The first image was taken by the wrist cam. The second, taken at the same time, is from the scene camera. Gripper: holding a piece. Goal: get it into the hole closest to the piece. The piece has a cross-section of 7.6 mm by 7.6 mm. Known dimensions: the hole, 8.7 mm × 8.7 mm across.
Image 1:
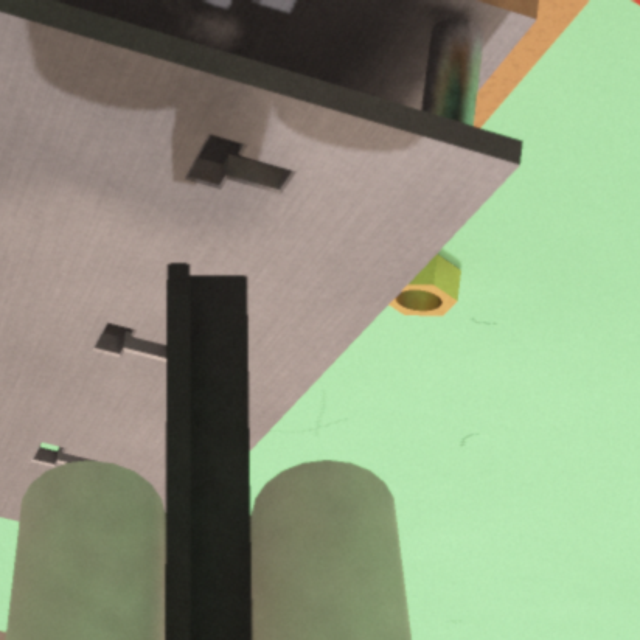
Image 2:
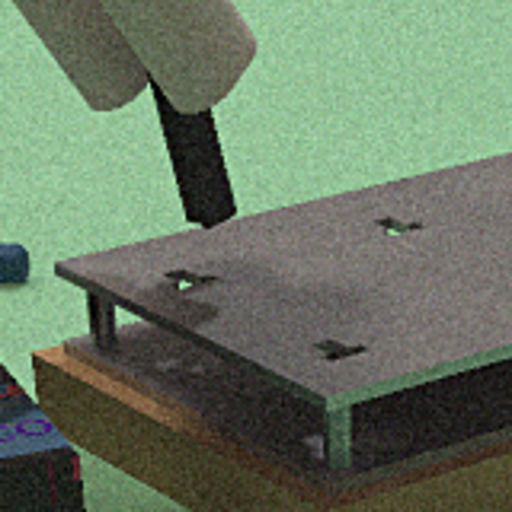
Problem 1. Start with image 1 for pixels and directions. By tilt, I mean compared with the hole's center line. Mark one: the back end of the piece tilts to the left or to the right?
right
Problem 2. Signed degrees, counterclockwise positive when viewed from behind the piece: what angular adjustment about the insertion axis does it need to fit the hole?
-16
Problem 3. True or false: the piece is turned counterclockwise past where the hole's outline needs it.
True
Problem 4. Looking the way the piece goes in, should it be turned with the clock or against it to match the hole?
With it
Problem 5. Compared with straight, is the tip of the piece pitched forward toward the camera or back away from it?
The tip is pitched back away from the camera.
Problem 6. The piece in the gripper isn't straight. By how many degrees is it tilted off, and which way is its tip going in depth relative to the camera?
5°, tip away from the camera
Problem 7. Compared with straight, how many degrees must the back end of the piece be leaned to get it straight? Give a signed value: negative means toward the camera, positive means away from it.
+5°
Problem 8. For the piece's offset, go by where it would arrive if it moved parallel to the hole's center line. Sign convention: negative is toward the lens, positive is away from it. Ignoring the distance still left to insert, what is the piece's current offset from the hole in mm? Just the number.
5.2
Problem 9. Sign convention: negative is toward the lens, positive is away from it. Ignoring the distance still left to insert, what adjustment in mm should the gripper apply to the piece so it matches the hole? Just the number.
-5.2
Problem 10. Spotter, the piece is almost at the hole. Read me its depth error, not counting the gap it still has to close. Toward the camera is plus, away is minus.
-5.2 mm
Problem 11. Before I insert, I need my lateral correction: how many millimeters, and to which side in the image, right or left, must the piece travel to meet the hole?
1.6 mm, right
